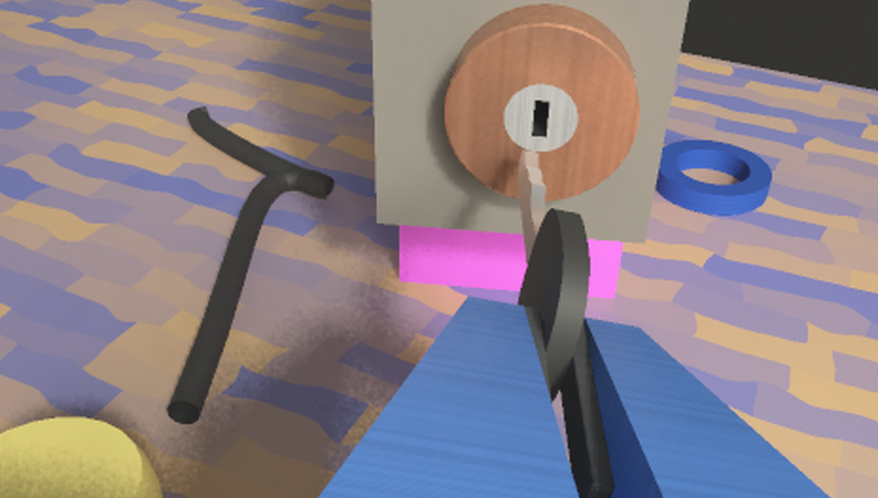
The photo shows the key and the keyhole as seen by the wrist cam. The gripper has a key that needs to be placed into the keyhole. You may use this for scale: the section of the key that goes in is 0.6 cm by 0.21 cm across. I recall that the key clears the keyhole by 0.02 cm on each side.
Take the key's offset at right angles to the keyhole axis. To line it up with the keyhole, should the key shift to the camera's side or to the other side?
the camera's side
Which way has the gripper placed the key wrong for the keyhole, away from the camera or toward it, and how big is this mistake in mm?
Away from the camera, 3 mm.
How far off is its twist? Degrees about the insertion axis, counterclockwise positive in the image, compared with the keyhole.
-10
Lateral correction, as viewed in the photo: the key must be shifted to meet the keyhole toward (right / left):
Right
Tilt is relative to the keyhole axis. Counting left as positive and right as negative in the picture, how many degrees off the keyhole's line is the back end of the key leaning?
-5°
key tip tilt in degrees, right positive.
-5
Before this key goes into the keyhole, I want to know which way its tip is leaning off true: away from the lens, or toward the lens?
Away from the lens
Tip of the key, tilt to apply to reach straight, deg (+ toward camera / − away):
2°
